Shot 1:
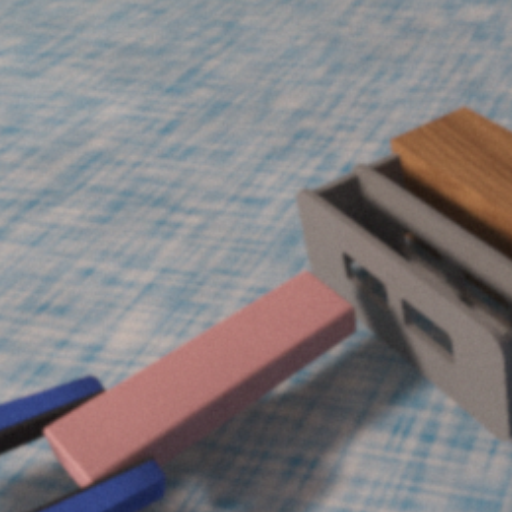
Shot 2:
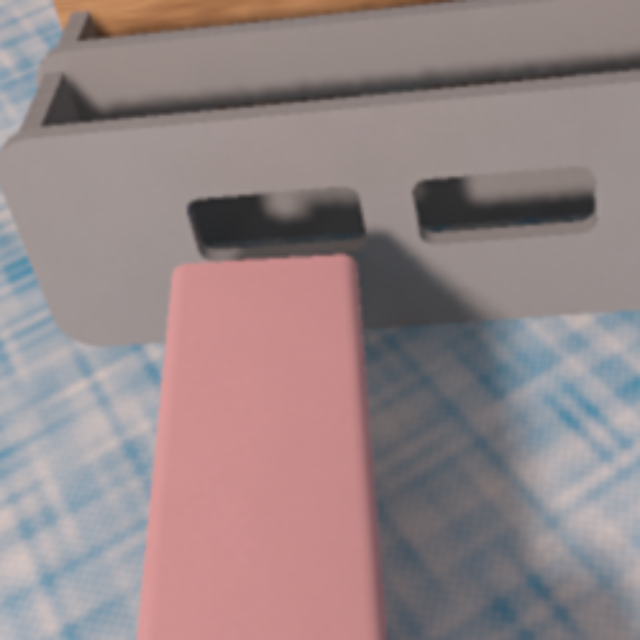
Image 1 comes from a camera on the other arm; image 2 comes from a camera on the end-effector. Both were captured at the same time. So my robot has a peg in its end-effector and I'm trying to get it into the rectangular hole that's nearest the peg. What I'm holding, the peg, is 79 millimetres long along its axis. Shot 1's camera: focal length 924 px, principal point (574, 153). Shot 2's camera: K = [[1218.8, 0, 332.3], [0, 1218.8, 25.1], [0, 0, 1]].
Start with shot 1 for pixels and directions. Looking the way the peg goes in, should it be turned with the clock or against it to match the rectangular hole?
Against it

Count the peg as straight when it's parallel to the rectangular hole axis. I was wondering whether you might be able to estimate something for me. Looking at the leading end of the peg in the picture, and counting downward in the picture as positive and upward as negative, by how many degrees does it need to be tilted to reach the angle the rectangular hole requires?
+4°

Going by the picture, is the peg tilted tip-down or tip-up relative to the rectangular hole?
tip-up

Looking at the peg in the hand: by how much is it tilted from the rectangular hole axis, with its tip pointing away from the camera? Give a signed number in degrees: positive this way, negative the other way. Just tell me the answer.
4
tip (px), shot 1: (331, 300)
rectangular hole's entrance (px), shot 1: (365, 281)
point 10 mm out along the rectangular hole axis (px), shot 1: (337, 297)
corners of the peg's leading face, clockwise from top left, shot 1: (306, 269), (354, 307), (357, 331), (309, 293)
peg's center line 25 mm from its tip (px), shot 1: (260, 346)
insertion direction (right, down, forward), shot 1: [0.71, -0.38, 0.59]
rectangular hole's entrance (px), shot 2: (277, 225)
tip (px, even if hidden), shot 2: (266, 288)
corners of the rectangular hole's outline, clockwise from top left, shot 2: (183, 199), (357, 185), (370, 250), (201, 263)
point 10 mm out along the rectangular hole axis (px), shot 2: (269, 277)
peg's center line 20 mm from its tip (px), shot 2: (266, 412)
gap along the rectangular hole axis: 12.0 mm
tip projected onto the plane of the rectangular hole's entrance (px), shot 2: (276, 225)
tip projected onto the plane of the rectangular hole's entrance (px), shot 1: (365, 281)
